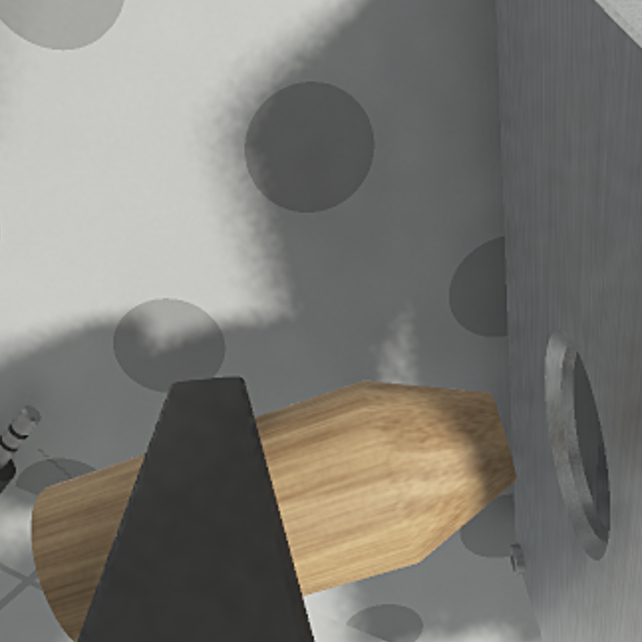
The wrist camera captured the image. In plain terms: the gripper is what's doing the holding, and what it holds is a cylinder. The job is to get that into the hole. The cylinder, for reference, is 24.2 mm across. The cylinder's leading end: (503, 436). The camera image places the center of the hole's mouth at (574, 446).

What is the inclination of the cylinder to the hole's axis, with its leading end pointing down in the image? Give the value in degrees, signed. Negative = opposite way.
-6.6
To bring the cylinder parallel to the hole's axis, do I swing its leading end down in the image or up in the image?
down
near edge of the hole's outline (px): (599, 442)
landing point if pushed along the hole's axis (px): (576, 422)
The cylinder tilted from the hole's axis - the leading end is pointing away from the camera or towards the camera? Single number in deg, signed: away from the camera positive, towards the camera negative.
-5.9
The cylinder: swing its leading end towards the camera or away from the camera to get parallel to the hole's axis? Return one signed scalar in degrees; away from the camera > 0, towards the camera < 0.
+5.9
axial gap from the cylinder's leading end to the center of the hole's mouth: 9 mm
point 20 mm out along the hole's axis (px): (418, 475)
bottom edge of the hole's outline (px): (591, 544)
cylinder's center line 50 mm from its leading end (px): (140, 550)
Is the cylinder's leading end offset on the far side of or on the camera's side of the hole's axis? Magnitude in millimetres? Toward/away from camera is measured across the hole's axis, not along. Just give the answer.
camera's side, 3 mm
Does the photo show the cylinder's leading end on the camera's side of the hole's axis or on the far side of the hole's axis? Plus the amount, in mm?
camera's side, 3 mm
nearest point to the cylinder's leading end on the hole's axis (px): (504, 459)
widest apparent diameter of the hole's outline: 202 px
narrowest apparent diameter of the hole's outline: 45 px
